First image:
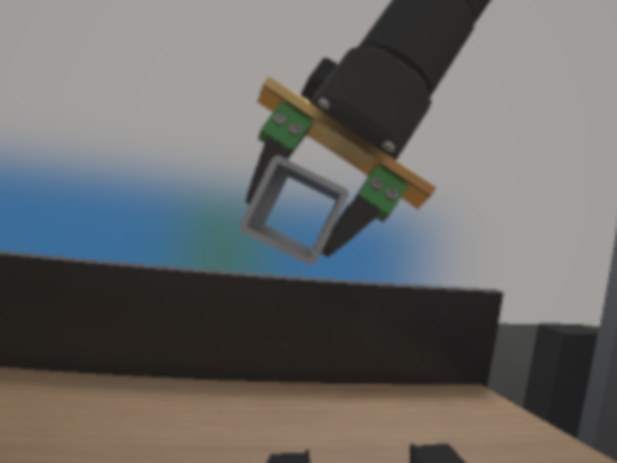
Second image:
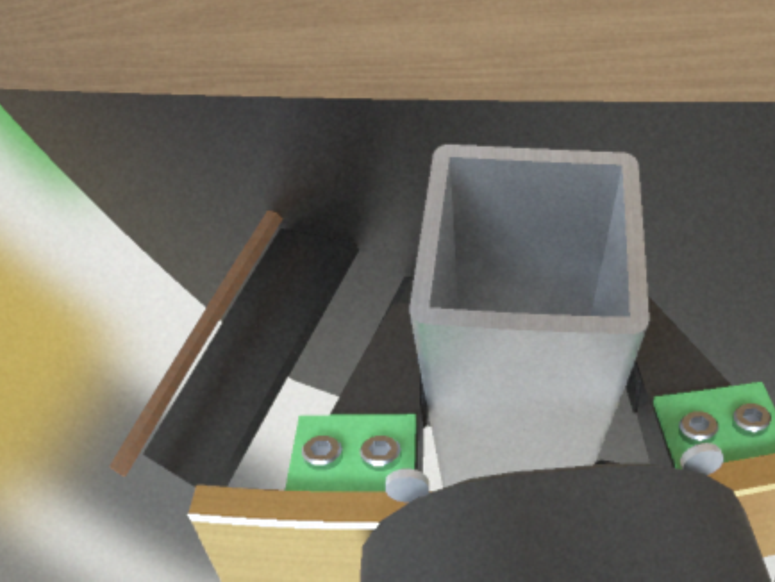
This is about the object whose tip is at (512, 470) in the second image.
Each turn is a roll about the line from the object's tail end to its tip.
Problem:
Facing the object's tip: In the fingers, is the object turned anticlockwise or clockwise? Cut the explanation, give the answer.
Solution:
Anticlockwise

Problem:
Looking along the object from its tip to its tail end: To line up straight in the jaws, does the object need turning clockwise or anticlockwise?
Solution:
Clockwise

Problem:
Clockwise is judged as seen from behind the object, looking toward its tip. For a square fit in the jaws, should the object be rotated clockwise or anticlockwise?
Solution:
Anticlockwise

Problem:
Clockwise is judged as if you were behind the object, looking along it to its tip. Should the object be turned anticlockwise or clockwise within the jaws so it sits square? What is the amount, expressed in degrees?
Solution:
8 deg anticlockwise
